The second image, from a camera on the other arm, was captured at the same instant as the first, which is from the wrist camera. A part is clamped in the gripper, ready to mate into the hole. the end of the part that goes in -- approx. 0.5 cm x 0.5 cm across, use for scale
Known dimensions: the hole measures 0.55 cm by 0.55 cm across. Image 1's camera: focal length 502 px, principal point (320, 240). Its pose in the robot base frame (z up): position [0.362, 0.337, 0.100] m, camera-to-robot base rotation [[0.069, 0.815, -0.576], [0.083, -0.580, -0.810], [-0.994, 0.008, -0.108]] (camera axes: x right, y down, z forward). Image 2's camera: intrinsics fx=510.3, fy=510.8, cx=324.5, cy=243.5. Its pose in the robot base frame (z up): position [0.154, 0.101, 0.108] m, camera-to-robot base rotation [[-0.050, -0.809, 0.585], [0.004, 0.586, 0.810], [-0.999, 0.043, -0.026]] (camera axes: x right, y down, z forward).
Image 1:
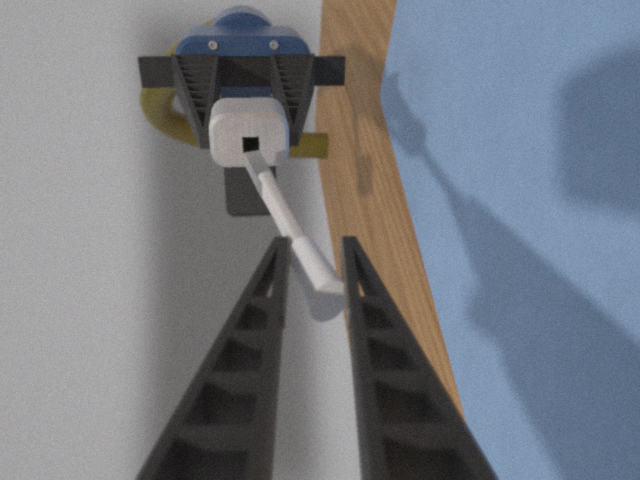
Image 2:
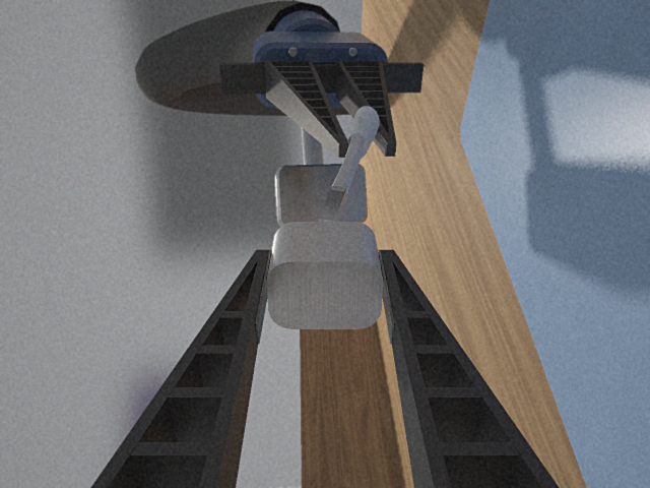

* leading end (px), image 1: (252, 157)
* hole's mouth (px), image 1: (251, 144)
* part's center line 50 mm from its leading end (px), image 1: (306, 260)
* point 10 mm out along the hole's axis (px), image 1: (251, 154)
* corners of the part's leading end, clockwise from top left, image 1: (244, 152), (259, 149), (259, 163), (244, 165)
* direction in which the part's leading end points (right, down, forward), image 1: [-0.37, -0.63, 0.68]
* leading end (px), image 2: (326, 225)
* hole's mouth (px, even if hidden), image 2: (326, 247)
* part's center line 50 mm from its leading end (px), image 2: (359, 141)
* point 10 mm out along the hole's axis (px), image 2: (326, 230)
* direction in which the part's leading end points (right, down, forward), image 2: [-0.24, 0.64, -0.73]
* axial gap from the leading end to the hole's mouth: 13 mm
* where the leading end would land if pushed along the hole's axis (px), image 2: (326, 247)
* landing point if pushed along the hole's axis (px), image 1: (251, 144)
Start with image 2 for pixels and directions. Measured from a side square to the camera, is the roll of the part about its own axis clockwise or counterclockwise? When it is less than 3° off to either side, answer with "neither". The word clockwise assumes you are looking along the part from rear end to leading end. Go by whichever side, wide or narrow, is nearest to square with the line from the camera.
clockwise
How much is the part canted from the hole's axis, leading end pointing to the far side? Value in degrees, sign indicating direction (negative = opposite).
12
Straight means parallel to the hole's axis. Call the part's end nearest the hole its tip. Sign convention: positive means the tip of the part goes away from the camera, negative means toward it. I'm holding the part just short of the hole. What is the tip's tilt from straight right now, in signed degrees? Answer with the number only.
12
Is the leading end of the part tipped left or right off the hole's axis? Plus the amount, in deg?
left, 14°
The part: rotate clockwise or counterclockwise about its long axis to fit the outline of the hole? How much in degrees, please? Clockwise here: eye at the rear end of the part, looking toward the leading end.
clockwise, 1°
